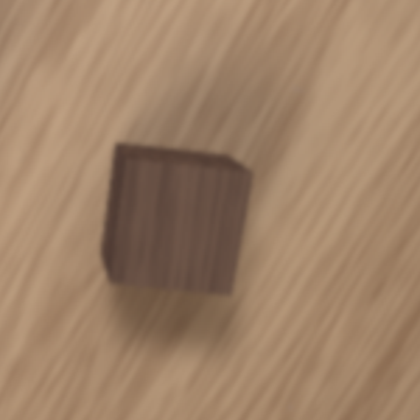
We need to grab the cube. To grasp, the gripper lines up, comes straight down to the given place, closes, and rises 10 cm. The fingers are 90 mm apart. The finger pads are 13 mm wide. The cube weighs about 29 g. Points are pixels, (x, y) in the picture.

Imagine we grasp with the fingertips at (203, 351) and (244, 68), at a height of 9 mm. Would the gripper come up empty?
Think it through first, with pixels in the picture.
Way in: clear.
The fingers overlap it by 28 mm from their tips.
Width at the pads: 35 mm
Once gripped, the pads press on it head-on.
Weight: about 29 g
Center of mass: (171, 216), 17 mm horizontally from the middle of where it's gripped
The pads can hold that.
Answer: No.
